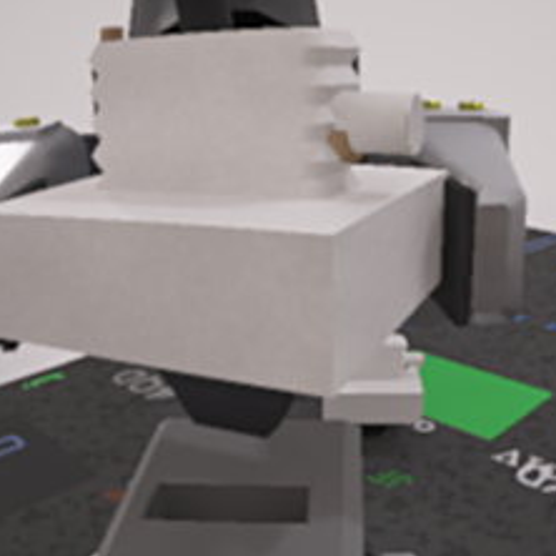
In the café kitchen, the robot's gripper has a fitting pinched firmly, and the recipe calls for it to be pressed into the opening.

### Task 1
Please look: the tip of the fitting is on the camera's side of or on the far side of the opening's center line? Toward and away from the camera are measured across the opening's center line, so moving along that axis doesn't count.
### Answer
Far side

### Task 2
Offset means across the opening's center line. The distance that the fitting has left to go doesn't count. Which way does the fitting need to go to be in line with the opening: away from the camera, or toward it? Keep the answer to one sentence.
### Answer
It needs to go toward the camera.

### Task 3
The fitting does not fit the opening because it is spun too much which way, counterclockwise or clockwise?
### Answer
clockwise

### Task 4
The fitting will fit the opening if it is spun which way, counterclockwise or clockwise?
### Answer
counterclockwise

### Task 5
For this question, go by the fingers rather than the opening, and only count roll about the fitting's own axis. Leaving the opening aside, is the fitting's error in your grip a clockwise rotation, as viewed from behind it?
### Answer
Yes

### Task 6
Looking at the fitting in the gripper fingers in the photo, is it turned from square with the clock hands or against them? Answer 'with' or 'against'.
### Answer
with

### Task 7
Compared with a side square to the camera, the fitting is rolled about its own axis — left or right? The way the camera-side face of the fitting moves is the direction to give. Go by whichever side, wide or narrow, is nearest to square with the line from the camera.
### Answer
Left
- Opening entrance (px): (228, 500)
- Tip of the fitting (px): (236, 425)
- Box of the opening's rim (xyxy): [142, 480, 309, 522]
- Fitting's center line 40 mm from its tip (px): (219, 56)
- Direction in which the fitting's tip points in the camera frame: [0.00, 0.93, 0.36]

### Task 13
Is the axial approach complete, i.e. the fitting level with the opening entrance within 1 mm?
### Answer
No
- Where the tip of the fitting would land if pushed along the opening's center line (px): (242, 493)
